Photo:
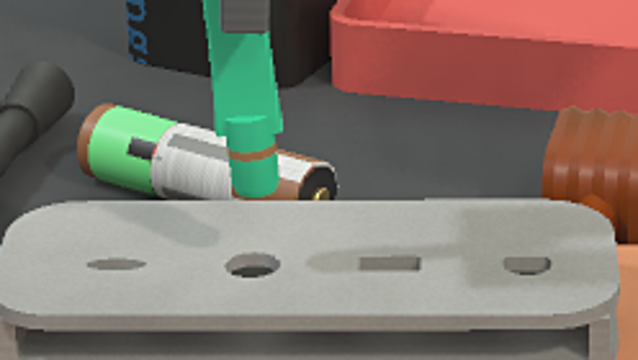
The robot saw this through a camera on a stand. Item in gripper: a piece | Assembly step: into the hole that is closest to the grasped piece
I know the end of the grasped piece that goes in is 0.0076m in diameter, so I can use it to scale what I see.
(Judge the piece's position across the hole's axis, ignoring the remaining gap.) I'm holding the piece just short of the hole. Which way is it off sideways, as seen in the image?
Right.
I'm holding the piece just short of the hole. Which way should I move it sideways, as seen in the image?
Left.
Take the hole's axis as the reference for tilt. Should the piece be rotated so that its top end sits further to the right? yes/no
yes
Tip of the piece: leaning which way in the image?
Right
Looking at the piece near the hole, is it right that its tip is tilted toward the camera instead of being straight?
Yes
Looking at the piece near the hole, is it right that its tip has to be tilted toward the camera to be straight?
No
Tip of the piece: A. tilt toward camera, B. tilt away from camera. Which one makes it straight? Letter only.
B
